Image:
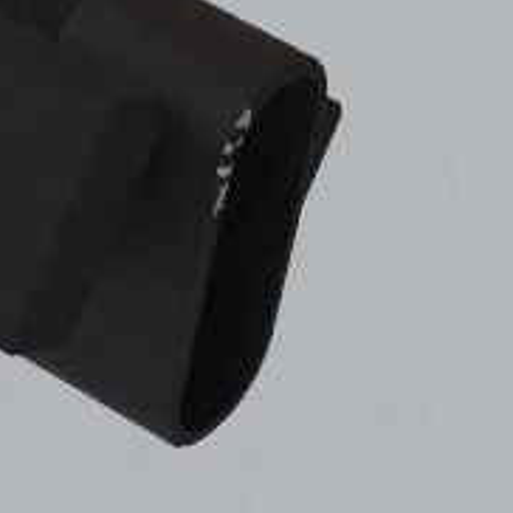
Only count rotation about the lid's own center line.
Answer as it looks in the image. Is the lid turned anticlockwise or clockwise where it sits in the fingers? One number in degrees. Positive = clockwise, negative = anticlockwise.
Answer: -23.8
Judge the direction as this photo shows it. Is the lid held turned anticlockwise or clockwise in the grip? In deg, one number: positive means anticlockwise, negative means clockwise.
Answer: 23.8
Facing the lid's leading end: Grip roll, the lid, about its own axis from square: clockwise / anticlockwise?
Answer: anticlockwise
